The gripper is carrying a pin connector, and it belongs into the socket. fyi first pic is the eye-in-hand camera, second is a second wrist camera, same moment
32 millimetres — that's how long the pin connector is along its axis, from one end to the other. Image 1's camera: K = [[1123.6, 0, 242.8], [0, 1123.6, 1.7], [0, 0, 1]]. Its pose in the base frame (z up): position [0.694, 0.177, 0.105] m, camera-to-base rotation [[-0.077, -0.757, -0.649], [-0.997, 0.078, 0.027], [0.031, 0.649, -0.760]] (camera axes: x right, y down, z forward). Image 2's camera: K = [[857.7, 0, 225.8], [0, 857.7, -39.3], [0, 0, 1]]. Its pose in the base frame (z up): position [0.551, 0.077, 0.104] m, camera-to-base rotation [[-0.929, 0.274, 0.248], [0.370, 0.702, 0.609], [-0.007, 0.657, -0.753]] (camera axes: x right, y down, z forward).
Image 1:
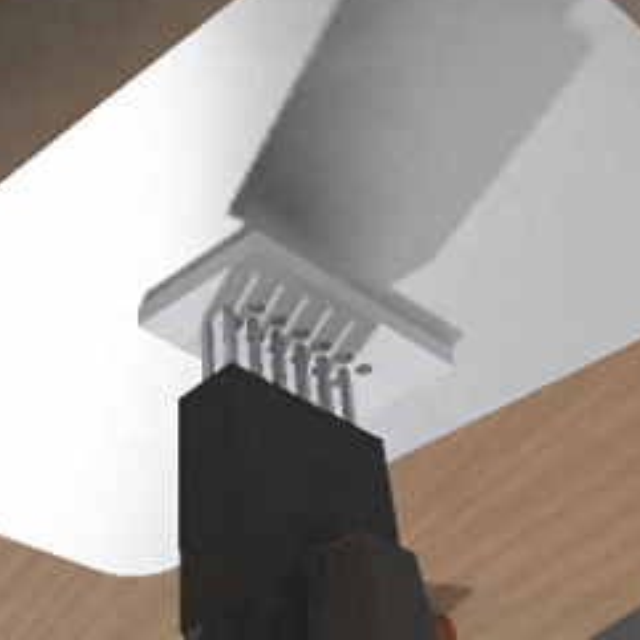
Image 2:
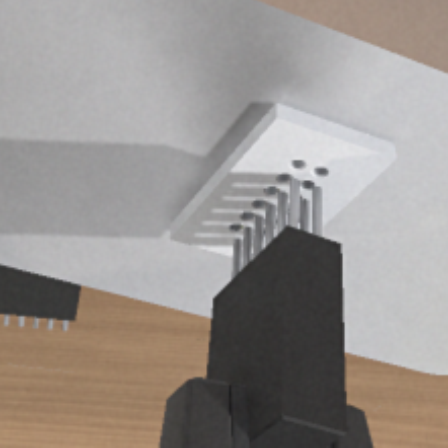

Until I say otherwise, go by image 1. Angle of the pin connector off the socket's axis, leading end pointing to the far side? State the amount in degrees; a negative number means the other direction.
4
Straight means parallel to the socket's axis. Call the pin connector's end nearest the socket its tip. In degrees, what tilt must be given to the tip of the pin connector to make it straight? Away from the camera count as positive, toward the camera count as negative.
-4°
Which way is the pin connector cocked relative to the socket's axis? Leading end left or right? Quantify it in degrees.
left, 1°
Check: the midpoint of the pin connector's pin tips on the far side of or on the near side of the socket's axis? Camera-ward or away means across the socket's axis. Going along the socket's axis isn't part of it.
near side
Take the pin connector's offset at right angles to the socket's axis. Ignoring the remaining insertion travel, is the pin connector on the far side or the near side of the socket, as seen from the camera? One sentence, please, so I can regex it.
It is on the near side.
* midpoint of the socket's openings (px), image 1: x=300, y=347
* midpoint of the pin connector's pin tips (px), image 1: x=276, y=348
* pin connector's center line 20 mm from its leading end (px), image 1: x=292, y=524
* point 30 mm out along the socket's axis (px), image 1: x=323, y=639
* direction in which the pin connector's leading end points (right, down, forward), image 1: [-0.05, -0.60, 0.80]
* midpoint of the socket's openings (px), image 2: x=276, y=201
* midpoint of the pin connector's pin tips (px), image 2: x=276, y=215
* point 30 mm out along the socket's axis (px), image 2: x=286, y=428
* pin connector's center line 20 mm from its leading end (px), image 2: x=271, y=356
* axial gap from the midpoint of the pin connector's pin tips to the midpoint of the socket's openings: 0.1 cm
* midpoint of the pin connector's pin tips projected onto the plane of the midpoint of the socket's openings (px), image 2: x=276, y=212
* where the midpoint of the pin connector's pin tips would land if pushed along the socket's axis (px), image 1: x=276, y=344
